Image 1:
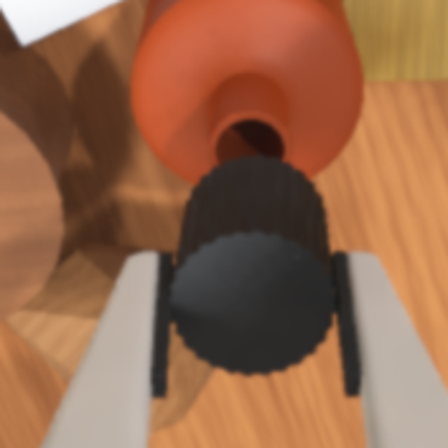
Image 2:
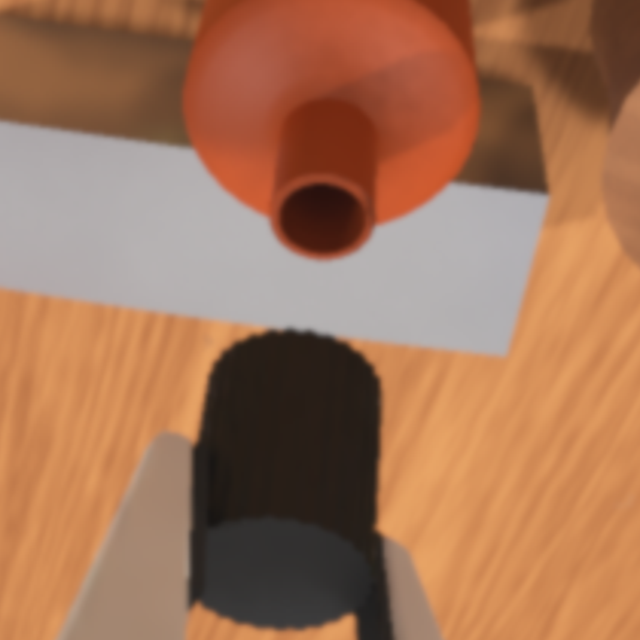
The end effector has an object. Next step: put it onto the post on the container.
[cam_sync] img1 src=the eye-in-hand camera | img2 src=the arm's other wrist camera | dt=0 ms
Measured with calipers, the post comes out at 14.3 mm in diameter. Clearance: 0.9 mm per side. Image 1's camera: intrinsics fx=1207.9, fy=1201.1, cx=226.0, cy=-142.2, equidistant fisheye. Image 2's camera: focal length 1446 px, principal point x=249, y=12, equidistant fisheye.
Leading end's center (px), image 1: x=255, y=220
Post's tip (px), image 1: x=250, y=150
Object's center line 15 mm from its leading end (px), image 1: x=253, y=265
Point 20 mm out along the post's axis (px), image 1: x=252, y=202
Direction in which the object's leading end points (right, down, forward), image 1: [0.03, -0.10, 0.99]
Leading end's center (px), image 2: x=294, y=390
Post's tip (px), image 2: x=322, y=219
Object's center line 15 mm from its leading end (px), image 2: x=284, y=488
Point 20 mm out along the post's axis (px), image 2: x=314, y=314
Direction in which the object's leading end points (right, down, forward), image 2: [0.10, -0.53, 0.84]
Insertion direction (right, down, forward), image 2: [0.09, -0.46, 0.88]
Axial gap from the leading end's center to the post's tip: 31.5 mm
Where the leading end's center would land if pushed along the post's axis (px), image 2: x=309, y=231
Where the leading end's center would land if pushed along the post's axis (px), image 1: x=251, y=135
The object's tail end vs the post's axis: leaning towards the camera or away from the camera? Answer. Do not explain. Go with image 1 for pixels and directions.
Towards
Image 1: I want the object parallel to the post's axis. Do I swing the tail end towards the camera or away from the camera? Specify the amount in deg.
4.0° away
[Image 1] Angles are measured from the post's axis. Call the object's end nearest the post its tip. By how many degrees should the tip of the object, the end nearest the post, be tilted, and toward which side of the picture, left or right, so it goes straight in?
1.6° to the left
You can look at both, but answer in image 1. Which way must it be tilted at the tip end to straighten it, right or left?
left
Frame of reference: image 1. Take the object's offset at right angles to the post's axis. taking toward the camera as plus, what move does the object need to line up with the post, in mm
-2.7 mm
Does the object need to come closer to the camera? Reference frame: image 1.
No.
